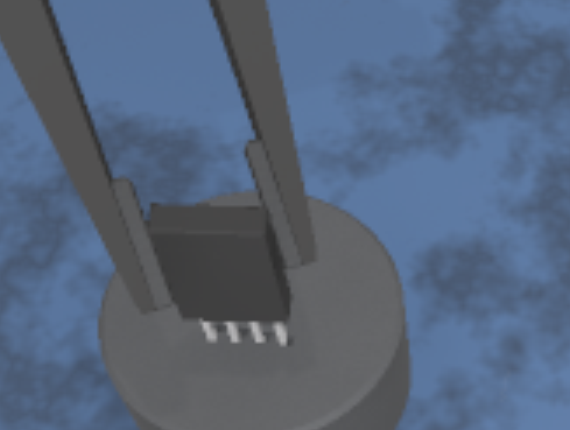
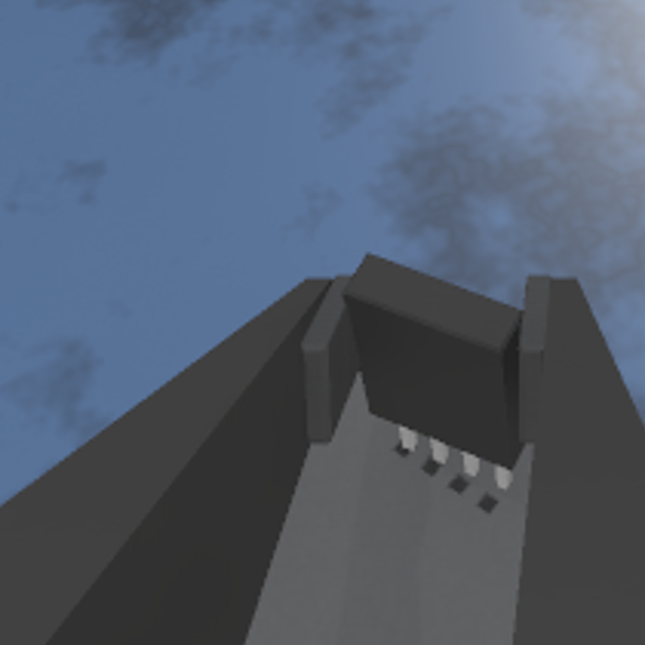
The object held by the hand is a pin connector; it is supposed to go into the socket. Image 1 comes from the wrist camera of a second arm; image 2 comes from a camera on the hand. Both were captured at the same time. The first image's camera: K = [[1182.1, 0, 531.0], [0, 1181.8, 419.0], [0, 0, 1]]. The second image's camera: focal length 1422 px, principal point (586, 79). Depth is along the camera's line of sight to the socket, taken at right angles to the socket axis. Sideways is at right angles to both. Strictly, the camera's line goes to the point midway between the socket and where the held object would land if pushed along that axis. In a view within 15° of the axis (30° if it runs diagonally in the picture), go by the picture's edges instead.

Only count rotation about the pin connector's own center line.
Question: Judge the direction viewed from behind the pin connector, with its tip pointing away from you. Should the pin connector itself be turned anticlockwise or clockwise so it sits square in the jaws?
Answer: Anticlockwise
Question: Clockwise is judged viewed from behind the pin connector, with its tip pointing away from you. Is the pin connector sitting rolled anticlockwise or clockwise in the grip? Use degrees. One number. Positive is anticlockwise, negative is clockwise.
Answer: -23.3
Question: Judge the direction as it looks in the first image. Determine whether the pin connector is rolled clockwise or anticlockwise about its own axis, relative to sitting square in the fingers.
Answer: Clockwise
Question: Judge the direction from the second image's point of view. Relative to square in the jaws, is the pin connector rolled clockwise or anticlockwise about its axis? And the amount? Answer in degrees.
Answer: 23.3 degrees clockwise
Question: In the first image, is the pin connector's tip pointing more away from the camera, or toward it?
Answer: Away
